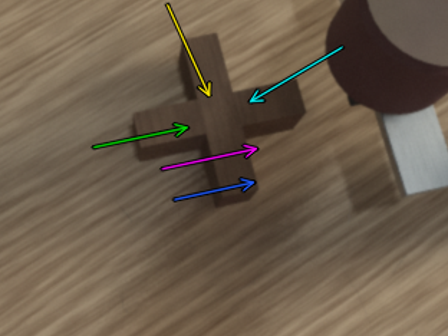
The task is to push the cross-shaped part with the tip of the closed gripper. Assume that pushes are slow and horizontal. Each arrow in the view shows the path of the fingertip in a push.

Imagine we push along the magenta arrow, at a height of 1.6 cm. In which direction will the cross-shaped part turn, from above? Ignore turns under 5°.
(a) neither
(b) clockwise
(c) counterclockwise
c

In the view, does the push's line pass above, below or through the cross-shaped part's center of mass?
Below it

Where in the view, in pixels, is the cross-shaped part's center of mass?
[216, 121]

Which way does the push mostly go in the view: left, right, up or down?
right

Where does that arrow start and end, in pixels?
From [162, 168] to [256, 148]
